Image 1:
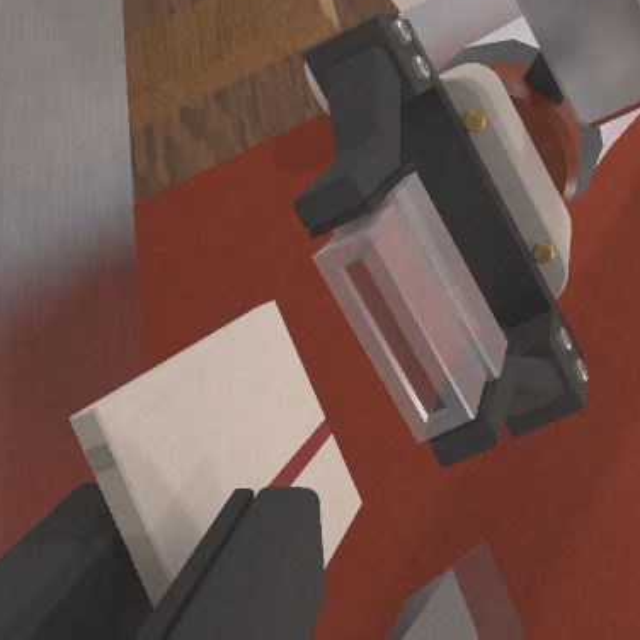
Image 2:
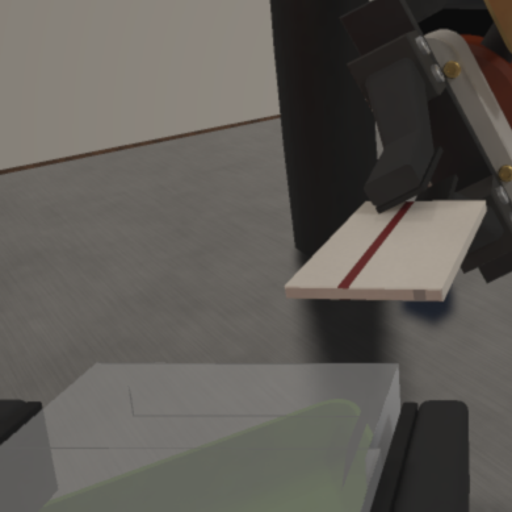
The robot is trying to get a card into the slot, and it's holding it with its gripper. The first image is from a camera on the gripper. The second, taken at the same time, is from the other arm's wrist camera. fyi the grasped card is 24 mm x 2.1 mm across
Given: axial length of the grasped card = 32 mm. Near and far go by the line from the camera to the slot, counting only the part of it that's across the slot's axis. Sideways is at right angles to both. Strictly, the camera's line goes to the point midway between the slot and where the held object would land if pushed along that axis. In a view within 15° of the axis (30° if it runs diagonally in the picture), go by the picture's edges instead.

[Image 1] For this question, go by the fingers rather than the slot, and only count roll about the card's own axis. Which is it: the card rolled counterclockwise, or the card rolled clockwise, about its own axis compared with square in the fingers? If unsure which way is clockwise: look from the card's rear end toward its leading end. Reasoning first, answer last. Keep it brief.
Across its leading end, its midline runs from [266, 303] to [353, 505]
Square in the fingers, that would run from [309, 294] to [310, 513]
So it's rolled about 23° counterclockwise
Answer: counterclockwise
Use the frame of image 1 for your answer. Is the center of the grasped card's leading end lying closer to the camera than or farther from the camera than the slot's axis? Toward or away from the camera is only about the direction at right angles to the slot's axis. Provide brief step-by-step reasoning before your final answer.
Image 1: leading end at [310, 404], slot at [394, 340]
Image 2: leading end at [362, 294], slot at [253, 400]
Let g be the gap along the axis, d the offset away from image 1's camera, and s the offset to the right in image 1
s ≈ -4.6 mm
In image 1 it looks 9.9 mm out along the axis: 0.46 g + 0.89 d + 0.04 s = 9.9
In image 2 it looks 18.2 mm out along the axis: 0.66 g - 0.75 d - 0.03 s = 18.2
Solving: g = 25.4 mm, d = -1.8 mm
Answer: closer
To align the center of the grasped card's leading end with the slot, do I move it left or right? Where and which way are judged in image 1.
right
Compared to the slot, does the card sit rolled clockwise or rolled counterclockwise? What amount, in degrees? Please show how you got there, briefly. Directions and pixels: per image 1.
Across its leading end, its midline runs from [266, 303] to [353, 505]
Matched to the slot, that would run from [260, 305] to [359, 503]
So it's rolled about 3° clockwise
Answer: 3° clockwise
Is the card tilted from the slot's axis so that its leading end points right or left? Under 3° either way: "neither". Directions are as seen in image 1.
right
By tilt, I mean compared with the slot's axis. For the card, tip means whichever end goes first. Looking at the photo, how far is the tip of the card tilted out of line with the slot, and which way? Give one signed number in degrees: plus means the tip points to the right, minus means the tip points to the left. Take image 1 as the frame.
4°
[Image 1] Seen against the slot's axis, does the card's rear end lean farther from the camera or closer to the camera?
closer
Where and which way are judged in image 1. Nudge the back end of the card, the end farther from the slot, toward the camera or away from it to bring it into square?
Away from it
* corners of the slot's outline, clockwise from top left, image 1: [342, 268], [359, 260], [444, 409], [427, 417]
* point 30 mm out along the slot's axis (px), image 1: [325, 463]
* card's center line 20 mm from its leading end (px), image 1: [228, 491]
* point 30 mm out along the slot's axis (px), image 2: [338, 273]
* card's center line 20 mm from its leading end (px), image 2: [406, 233]
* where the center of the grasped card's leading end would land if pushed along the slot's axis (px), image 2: [299, 407]
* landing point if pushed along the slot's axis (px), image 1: [371, 313]
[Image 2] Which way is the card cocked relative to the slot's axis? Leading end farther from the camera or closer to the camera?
farther
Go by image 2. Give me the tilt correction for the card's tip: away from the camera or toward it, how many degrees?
Toward the camera, 7°
